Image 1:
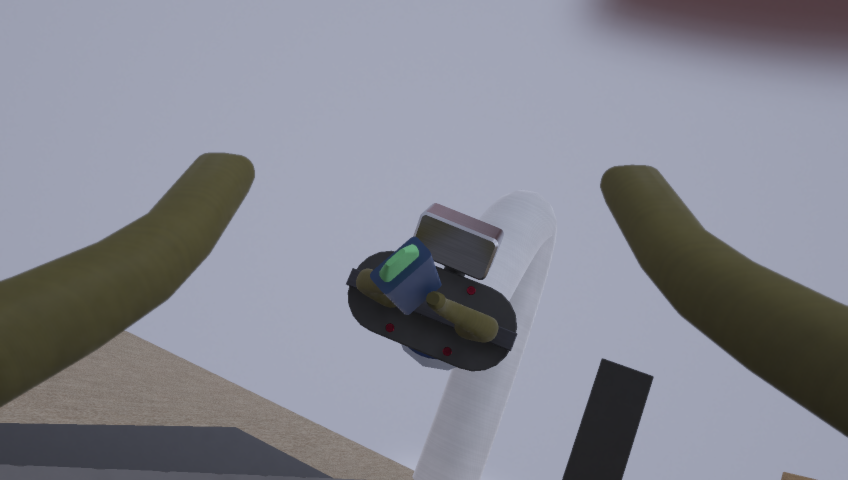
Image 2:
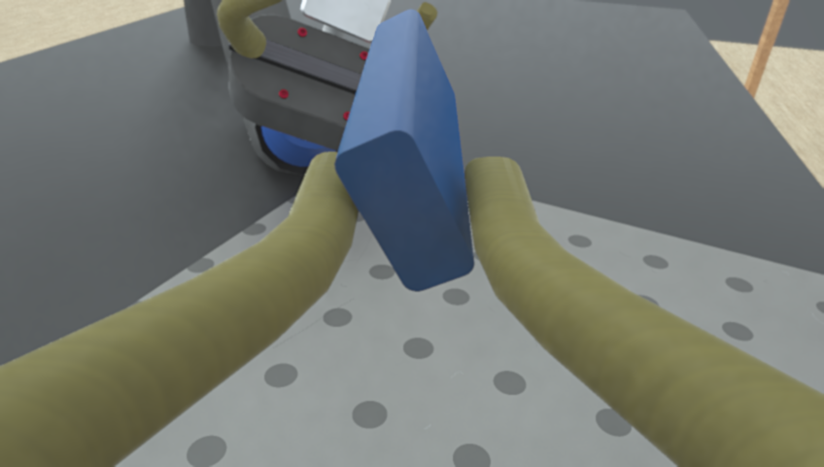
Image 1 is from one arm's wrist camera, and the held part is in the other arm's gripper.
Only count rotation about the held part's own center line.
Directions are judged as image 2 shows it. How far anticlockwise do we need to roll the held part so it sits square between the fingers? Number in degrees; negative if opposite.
-26

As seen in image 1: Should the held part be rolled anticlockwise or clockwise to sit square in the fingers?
anticlockwise

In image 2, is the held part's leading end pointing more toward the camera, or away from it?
away

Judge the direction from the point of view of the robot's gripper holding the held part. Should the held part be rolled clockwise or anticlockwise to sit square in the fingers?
clockwise
